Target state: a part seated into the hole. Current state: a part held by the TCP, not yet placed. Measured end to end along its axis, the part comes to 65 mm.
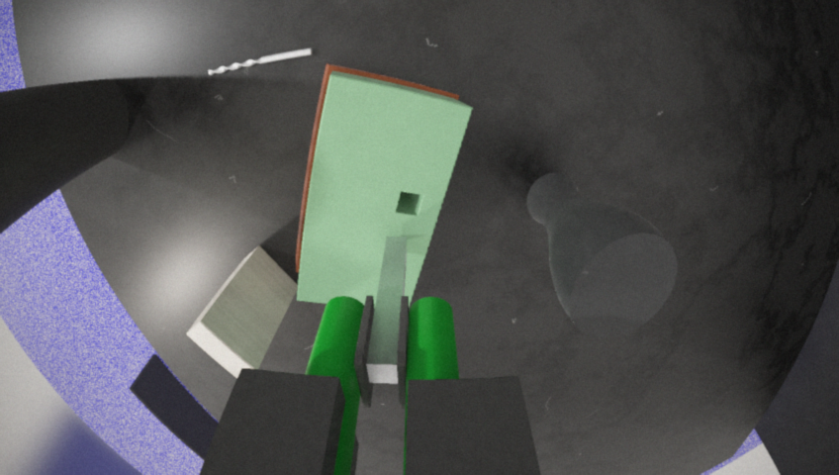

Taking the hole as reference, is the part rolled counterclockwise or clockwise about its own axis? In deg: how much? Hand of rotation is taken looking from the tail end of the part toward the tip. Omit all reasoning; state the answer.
16° counterclockwise
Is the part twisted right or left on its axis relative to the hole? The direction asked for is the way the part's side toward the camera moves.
Left
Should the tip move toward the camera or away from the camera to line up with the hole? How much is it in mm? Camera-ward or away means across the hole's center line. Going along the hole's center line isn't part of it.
13.9 mm toward
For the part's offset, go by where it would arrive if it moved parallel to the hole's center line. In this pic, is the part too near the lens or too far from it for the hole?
Too far
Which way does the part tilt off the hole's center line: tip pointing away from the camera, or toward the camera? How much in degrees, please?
4° away
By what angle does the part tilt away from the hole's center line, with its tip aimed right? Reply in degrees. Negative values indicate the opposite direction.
11
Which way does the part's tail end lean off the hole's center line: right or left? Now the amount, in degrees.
11° left
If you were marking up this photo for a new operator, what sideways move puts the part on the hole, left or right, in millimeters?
Right, 10.2 mm
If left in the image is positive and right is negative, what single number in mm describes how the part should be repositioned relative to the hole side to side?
-10.2 mm
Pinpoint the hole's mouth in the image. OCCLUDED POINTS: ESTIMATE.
(409, 203)
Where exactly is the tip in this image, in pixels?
(396, 245)
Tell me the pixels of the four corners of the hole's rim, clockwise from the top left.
(401, 191), (423, 195), (417, 215), (395, 212)
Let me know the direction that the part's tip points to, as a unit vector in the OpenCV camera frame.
[0.00, -0.50, 0.86]
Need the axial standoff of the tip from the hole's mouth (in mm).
3.8
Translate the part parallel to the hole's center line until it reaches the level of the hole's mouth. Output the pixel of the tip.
(395, 240)
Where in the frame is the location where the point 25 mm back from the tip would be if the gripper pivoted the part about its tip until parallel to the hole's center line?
(407, 281)
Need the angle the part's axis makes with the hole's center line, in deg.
12
